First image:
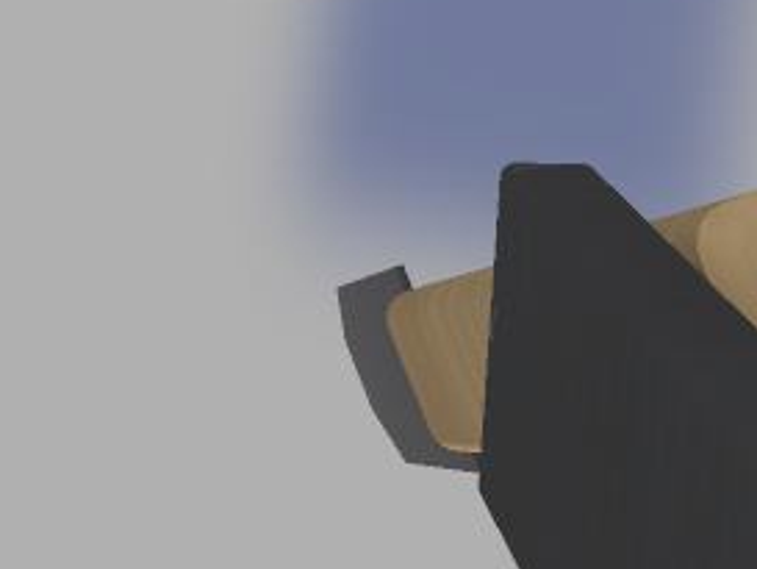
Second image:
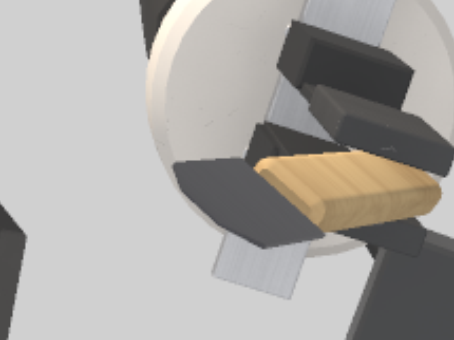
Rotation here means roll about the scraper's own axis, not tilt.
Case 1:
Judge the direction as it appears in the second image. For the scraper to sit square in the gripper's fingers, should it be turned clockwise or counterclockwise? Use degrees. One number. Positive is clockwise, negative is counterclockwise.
-19
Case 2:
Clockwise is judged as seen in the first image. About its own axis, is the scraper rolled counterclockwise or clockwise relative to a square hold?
counterclockwise
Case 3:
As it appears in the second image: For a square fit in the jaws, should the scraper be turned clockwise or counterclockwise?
counterclockwise
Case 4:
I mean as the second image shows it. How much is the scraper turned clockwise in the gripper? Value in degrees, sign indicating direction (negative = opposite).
19
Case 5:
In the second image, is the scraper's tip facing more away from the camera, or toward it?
toward
